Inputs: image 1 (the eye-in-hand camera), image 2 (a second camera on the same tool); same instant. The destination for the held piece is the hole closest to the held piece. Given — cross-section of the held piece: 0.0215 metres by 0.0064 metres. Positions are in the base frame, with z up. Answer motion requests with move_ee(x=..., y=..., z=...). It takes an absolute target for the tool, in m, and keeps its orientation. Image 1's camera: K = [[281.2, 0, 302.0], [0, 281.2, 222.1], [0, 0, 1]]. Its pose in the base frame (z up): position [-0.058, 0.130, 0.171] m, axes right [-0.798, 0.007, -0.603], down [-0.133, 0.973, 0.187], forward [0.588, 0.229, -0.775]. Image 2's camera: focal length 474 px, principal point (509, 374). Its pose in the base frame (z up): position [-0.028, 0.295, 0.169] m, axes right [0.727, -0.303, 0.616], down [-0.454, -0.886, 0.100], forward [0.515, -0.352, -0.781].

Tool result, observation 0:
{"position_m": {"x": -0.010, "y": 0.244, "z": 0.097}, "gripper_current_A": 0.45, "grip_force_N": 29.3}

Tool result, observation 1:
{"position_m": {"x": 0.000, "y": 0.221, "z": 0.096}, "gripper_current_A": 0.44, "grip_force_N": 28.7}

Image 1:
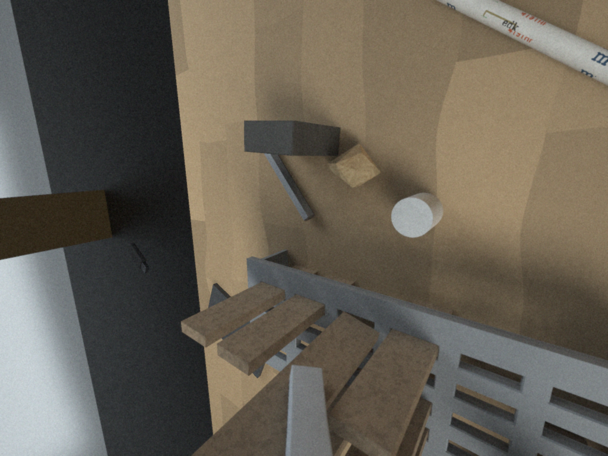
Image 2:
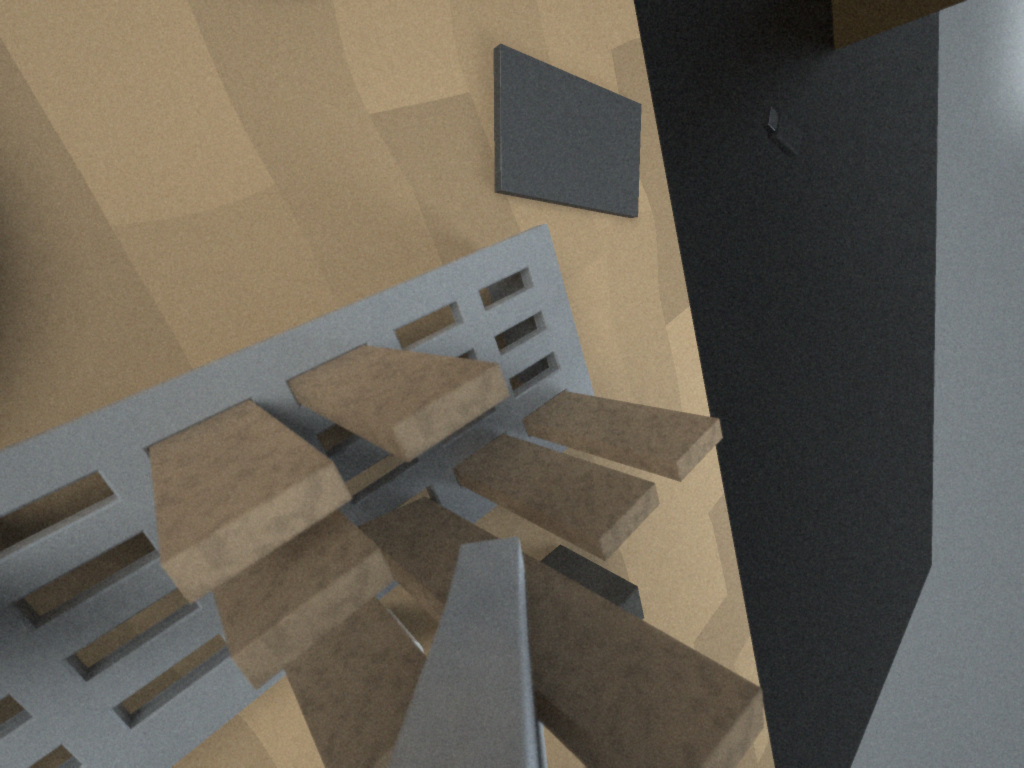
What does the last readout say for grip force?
28.7 N
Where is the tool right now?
{"x": 0.000, "y": 0.221, "z": 0.096}
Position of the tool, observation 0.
{"x": -0.010, "y": 0.244, "z": 0.097}
